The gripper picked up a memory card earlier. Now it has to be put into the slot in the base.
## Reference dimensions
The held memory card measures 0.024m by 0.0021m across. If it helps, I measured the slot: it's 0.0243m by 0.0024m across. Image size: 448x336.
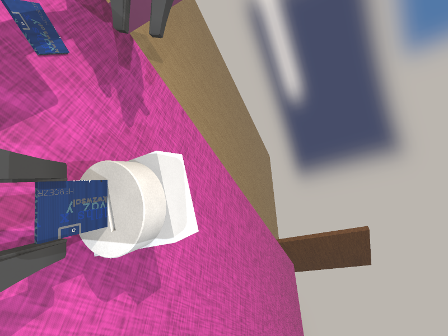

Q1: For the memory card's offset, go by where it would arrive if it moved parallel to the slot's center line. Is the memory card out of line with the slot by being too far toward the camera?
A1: No
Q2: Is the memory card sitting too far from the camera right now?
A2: Yes
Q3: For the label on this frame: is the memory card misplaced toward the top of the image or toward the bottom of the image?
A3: Top
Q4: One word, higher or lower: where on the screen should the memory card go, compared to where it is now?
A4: lower
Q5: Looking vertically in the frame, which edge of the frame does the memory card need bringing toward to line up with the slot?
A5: The bottom edge
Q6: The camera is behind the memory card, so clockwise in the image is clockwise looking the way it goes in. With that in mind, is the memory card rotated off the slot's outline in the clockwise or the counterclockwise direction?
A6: It's rotated off in the clockwise direction.
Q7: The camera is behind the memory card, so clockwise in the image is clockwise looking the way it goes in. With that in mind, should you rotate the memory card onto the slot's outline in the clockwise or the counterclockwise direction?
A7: Rotate it in the counterclockwise direction.
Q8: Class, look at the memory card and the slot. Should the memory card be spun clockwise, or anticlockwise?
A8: anticlockwise
